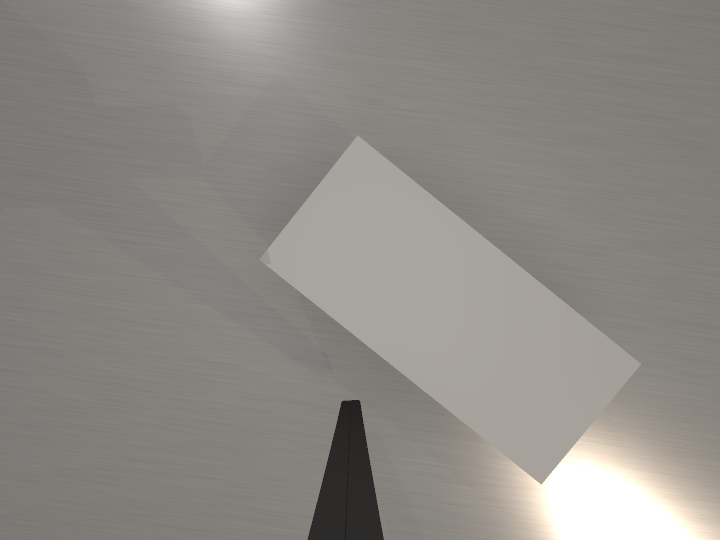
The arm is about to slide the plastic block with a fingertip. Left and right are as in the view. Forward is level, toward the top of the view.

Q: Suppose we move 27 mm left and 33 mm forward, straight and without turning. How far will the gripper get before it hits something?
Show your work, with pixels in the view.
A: Path of the gripper's tip: (351, 405) to (284, 323)
Height above the table: 11 mm to 11 mm
Nothing is in the way.
Answer: All the way

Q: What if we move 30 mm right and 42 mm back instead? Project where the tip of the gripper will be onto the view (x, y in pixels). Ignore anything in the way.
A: (425, 507)

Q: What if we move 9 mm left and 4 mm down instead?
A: (328, 400)

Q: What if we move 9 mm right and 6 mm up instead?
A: (374, 412)

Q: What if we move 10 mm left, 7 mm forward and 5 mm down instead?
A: (327, 383)
